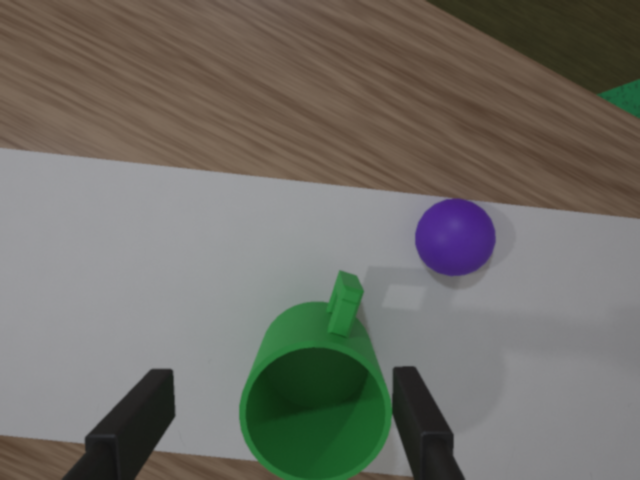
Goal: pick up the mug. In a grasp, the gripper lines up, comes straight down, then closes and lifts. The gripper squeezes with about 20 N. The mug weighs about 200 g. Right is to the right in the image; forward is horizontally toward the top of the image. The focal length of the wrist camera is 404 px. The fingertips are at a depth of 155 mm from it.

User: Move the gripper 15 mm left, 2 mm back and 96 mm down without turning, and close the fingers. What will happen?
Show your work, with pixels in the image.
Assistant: Open fingertips: (205, 320) and (339, 319)
Their height above the table: 34 mm
Way in: a finger hits the mug at (360, 354).
Answer: A finger hits the mug on the way in.

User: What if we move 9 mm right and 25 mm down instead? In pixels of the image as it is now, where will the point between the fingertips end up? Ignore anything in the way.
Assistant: (308, 364)

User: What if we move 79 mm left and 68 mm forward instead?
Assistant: (63, 214)

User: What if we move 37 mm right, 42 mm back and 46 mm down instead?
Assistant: (366, 427)

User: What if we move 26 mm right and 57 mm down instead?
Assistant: (343, 338)
